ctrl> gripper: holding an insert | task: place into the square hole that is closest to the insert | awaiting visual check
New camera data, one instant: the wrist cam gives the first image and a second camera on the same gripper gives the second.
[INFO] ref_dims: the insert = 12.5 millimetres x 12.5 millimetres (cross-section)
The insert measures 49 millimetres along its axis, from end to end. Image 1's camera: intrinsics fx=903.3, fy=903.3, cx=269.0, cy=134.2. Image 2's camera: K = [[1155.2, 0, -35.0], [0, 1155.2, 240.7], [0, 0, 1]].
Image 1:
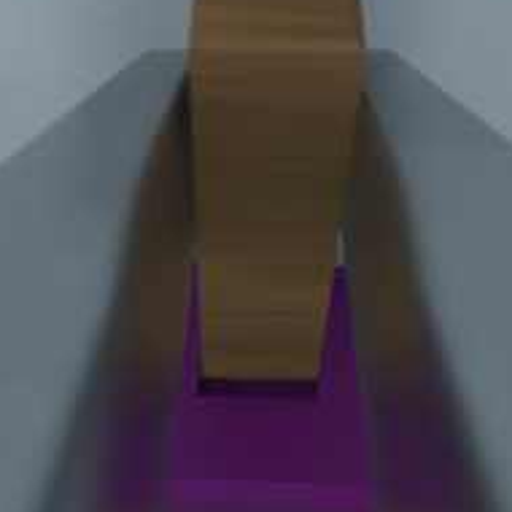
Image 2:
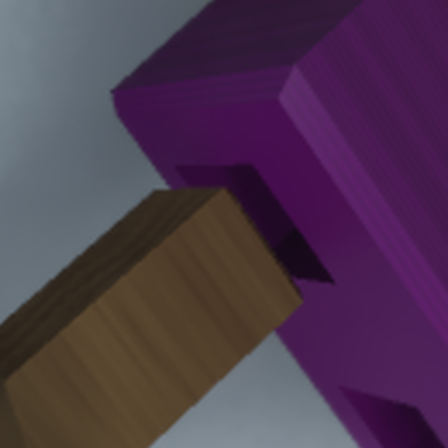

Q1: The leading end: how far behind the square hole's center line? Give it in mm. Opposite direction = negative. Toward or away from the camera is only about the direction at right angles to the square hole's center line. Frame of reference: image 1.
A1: 0.4

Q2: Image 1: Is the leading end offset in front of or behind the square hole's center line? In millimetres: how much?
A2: 0.4 mm behind

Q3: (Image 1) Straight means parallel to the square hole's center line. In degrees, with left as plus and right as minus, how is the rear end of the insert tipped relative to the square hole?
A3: -2°

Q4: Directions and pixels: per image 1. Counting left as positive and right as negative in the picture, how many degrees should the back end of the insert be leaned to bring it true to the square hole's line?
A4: 2°
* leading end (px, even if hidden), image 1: [260, 331]
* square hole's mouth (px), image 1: [259, 344]
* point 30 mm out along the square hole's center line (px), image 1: [257, 176]
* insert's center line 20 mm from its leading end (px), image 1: [265, 224]
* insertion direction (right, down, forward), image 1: [0.00, 0.68, 0.73]
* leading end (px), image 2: [231, 238]
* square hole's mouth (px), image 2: [251, 222]
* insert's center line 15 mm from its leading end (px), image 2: [110, 347]
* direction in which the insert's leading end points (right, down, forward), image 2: [0.75, -0.63, 0.22]
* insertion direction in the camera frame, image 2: [0.73, -0.65, 0.21]
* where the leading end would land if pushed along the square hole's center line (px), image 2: [248, 221]
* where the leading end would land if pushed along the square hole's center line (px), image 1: [260, 341]

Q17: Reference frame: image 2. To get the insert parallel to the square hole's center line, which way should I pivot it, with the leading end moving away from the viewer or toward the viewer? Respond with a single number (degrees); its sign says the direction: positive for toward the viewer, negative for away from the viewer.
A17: 1
